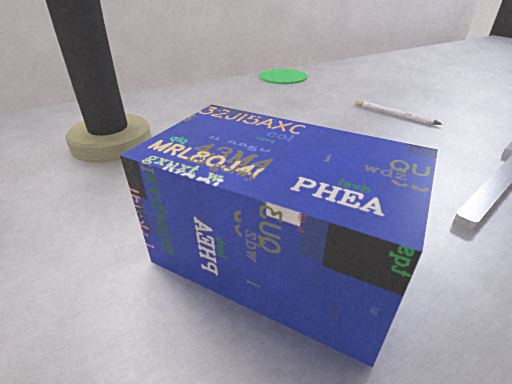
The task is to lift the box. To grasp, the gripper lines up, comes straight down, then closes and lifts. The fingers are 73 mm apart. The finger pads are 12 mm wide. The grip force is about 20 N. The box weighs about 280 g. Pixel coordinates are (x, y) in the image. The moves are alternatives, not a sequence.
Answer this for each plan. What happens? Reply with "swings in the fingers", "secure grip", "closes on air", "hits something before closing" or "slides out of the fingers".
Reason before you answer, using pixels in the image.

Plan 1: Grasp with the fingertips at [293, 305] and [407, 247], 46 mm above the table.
Way in: a finger hits the box at [426, 176].
Answer: hits something before closing

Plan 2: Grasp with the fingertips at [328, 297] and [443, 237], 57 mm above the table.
Way in: clear.
The fingers overlap it by 28 mm from their tips.
They meet a corner or a slope.
That's too steep for friction to hold.
Answer: slides out of the fingers
